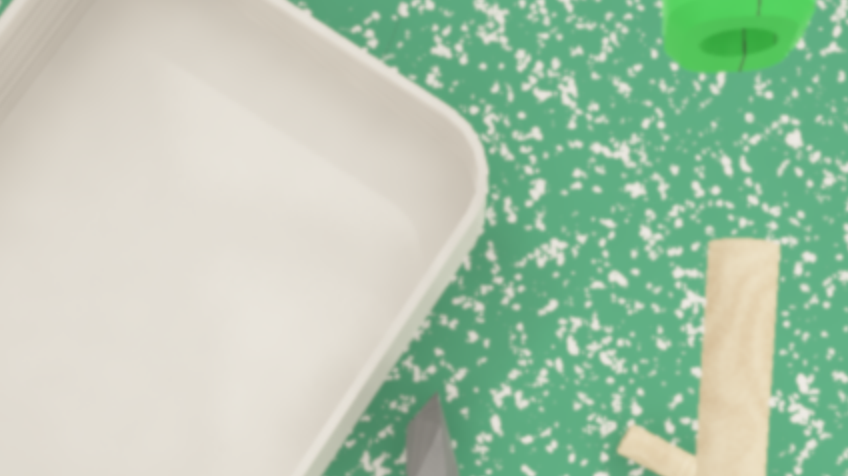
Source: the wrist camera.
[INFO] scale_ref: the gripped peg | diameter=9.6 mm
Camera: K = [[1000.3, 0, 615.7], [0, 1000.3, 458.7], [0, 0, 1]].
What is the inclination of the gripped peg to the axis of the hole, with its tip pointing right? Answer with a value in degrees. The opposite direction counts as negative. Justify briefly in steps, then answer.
Tip at [744, 244]
30 mm back along its center line: [730, 463]
If it were straight, that would be at [753, 463]
The difference has a component of 22.9 px left
At about 7.28 px/mm, that's 22.9 / 7.28 = 3.1 mm
Its rear end leans asin(3.1 / 30) = 6° that way, so its tip points right
=> 6

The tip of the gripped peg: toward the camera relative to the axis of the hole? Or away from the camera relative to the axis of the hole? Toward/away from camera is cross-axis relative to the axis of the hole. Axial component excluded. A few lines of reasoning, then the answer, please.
Tip at [744, 244], hole at [738, 43]
Gap along the axis ≈ 25.2 mm
Pushed straight in, it lands at [735, 56]
Its miss has a component of 12.6 px away from the camera
Scale that way ≈ 2.55 px/mm
Offset = 12.6 / 2.55 = 4.9 mm
=> Away

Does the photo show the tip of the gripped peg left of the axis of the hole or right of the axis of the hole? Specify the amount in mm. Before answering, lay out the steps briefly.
Tip at [744, 244], hole at [738, 43]
Gap along the axis ≈ 25.2 mm
Pushed straight in, it lands at [735, 56]
Its miss has a component of 3.6 px left
Scale that way ≈ 7.62 px/mm
Offset = 3.6 / 7.62 = 0.5 mm
=> Left, 0.5 mm
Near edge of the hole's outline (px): [738, 28]
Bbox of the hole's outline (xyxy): [699, 28, 779, 56]
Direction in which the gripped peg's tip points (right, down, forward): [0.05, -1.00, -0.06]
